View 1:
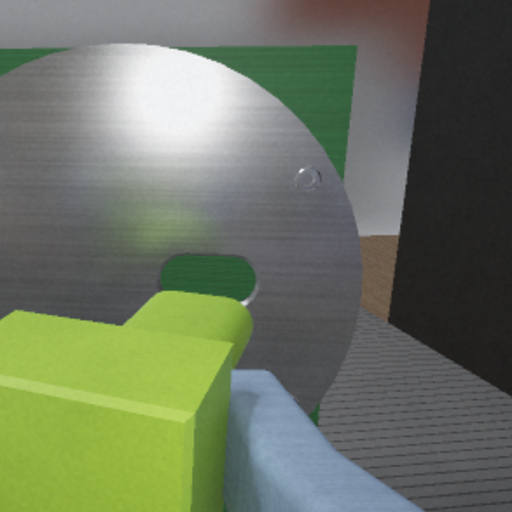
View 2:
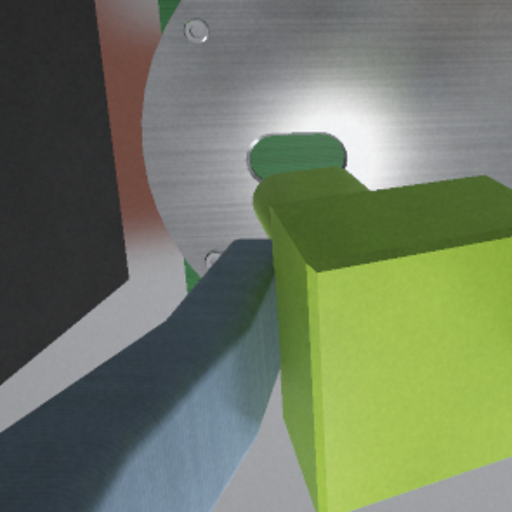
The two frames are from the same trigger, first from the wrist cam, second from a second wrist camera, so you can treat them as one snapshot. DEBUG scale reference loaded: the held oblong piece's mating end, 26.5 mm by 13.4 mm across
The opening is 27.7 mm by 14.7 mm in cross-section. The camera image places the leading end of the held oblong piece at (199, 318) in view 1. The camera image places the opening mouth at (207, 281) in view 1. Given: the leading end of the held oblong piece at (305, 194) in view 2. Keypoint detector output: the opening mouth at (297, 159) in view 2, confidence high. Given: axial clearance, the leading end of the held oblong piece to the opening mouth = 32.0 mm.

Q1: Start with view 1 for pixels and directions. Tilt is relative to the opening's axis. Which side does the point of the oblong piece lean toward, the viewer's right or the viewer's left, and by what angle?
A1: The viewer's right, 16°
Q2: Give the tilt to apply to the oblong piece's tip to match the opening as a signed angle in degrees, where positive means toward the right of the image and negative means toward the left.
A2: -16°
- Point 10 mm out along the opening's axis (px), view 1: (209, 291)
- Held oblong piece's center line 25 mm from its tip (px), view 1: (169, 357)
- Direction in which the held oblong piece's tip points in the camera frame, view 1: [0.40, -0.26, 0.88]
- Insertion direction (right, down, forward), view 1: [0.13, -0.26, 0.96]
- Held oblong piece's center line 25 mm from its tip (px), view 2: (334, 229)
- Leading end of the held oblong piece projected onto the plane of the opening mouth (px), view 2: (309, 158)
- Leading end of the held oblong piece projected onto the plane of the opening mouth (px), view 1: (195, 281)
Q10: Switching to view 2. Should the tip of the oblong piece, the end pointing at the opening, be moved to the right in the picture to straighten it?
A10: Yes
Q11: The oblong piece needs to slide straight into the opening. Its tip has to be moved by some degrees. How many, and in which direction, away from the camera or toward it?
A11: 4 degrees, toward the camera.
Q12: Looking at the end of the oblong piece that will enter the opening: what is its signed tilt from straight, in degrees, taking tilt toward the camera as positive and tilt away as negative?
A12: -4°
